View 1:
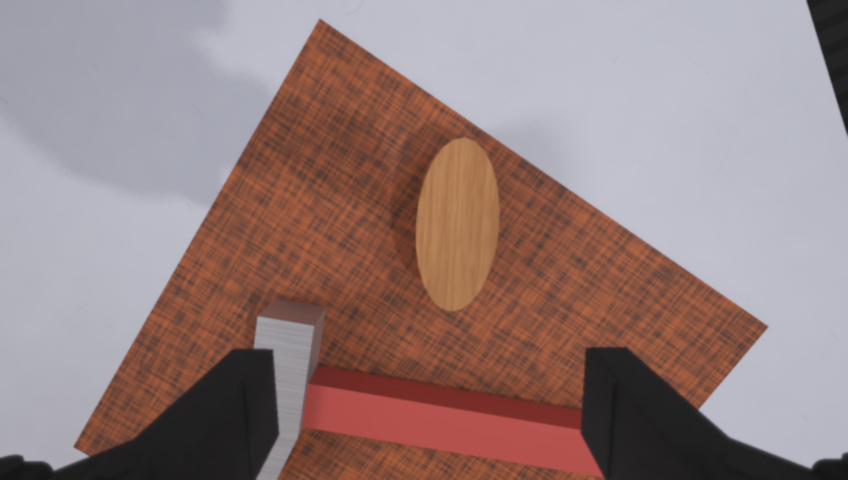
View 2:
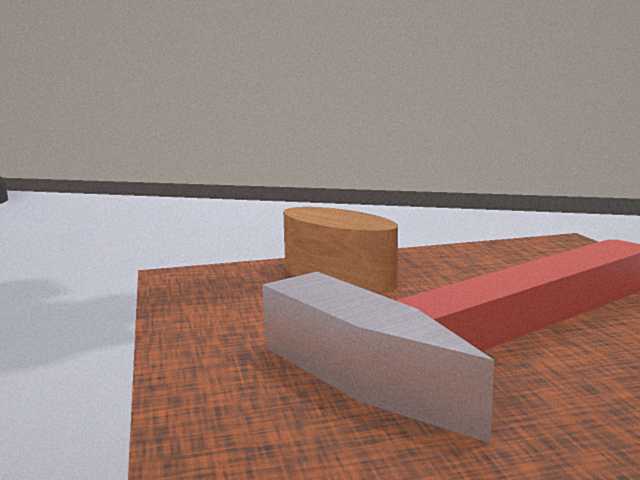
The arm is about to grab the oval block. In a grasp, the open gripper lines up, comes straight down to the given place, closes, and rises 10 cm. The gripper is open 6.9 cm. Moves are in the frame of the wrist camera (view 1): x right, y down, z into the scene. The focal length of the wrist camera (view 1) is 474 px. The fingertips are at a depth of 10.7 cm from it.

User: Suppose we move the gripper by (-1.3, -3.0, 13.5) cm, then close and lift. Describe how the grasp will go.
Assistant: A finger hits the oval block on the way in.

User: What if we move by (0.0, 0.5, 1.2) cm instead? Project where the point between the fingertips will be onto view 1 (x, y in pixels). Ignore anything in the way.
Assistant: (428, 396)

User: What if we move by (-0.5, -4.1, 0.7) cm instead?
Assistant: (406, 211)

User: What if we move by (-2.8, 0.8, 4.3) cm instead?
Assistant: (338, 372)
